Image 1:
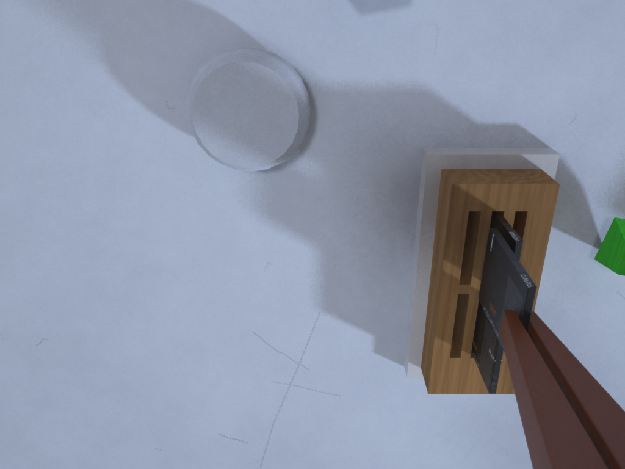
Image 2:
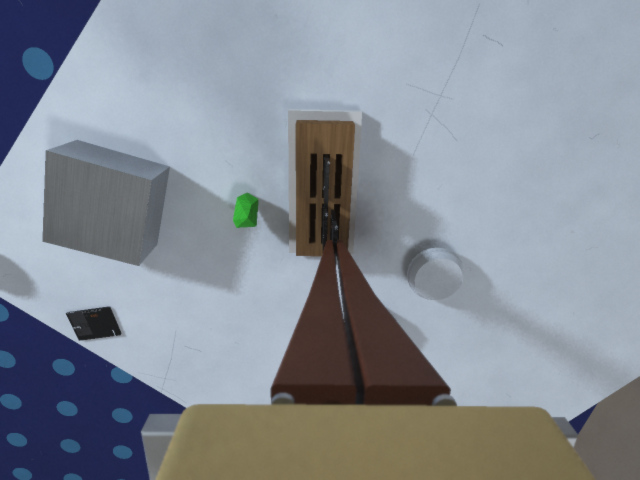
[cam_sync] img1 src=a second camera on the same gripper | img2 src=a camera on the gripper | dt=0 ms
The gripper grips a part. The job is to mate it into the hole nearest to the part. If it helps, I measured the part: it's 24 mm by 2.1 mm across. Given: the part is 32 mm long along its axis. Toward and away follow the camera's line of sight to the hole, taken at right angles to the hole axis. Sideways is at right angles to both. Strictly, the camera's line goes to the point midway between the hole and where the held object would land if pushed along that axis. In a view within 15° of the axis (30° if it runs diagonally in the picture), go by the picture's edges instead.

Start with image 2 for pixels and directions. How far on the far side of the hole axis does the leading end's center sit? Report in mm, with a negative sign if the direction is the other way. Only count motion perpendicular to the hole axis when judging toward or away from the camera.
-0.9

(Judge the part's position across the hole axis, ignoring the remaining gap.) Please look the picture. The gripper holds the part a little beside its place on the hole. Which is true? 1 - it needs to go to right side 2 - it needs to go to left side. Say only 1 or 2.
1

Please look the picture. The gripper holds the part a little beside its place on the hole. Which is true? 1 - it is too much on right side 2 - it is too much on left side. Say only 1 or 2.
2
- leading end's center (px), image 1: x=486, y=264
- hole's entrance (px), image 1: x=469, y=249
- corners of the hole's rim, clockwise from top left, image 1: x=468, y=211, x=481, y=211, x=470, y=284, x=459, y=284
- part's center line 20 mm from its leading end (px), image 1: x=508, y=301
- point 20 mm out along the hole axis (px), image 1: x=488, y=281
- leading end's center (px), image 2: x=332, y=229
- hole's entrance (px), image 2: x=336, y=224
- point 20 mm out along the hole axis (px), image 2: x=338, y=237
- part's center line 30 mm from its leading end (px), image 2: x=334, y=250
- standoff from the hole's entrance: 9.0 mm
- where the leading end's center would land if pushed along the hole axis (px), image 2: x=331, y=223
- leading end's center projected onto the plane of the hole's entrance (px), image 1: x=478, y=250
